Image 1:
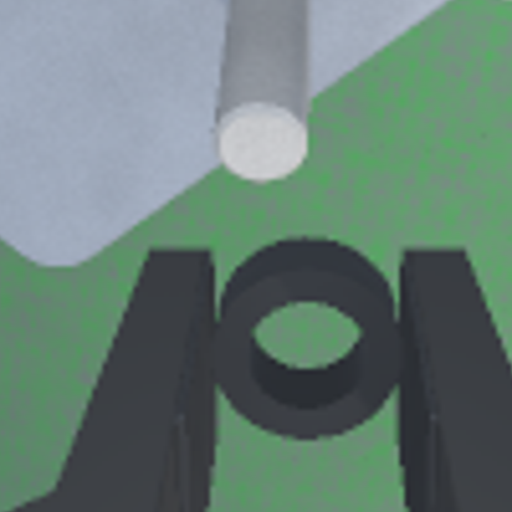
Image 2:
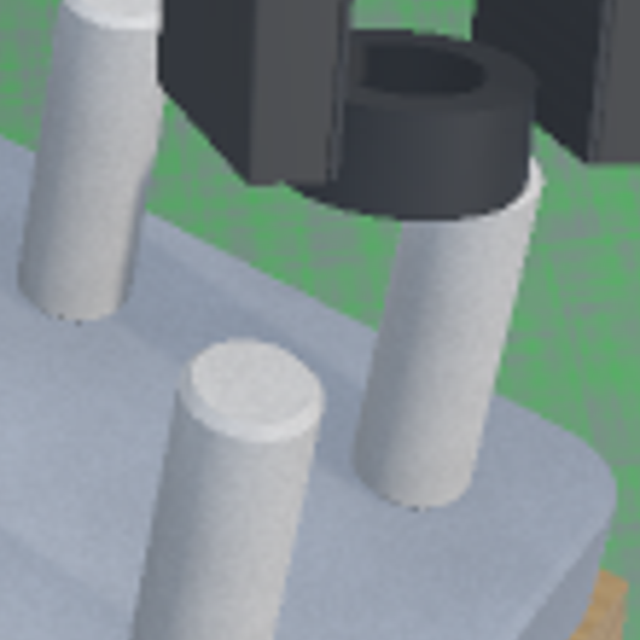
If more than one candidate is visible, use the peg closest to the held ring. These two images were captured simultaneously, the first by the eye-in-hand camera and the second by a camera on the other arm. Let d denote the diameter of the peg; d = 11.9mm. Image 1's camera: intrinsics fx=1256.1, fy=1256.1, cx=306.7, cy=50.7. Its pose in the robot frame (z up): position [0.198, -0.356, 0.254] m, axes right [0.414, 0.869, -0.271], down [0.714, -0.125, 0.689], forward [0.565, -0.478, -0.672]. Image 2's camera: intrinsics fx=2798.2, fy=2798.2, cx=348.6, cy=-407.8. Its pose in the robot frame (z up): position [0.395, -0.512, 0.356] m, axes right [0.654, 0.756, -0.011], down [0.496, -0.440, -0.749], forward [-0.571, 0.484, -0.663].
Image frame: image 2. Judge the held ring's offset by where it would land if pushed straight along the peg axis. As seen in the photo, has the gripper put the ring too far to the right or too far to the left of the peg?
It has put it too far to the right.
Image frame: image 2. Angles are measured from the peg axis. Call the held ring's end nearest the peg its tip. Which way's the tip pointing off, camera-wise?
Toward the camera.
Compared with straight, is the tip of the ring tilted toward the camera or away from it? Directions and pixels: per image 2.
The tip is tilted 15° toward the camera.
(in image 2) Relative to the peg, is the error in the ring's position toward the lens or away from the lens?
Toward the lens
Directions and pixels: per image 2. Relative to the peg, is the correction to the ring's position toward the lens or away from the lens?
Away from the lens
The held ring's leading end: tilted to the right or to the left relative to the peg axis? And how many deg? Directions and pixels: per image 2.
right, 7 deg
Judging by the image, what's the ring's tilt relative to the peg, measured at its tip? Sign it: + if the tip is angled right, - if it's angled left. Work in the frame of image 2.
7°
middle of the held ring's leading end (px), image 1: [307, 318]
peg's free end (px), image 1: [260, 147]
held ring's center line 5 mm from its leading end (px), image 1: [307, 340]
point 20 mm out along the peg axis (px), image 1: [253, 254]
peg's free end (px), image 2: [253, 381]
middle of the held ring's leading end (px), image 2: [398, 174]
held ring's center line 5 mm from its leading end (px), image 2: [404, 111]
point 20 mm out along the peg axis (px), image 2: [294, 178]
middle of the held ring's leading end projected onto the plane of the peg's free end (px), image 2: [344, 421]
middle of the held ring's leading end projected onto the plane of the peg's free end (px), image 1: [308, 182]
